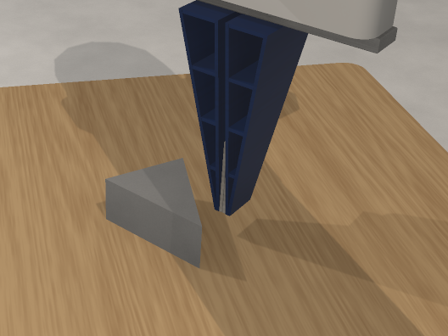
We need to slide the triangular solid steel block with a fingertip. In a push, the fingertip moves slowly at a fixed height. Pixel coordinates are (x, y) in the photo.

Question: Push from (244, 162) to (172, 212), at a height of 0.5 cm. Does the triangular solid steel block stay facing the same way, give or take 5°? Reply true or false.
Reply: false
